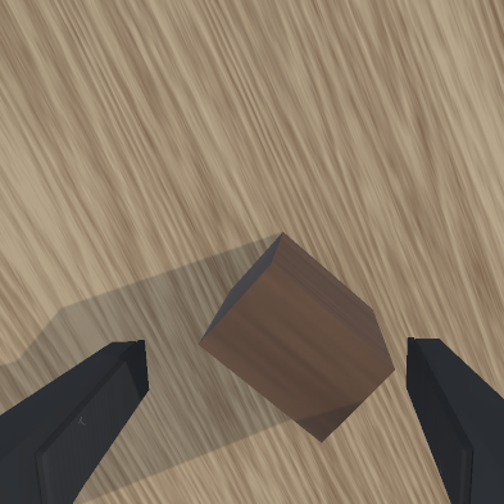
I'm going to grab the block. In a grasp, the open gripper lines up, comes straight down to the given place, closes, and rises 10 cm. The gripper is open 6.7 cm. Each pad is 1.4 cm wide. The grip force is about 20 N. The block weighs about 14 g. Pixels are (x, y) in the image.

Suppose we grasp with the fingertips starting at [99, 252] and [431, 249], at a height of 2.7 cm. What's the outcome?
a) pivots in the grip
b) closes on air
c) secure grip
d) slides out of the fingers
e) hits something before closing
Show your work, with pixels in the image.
Way in: clear.
The fingers overlap it by 0.5 cm from their tips.
They meet a corner or a slope.
That's too steep for friction to hold.
Answer: d
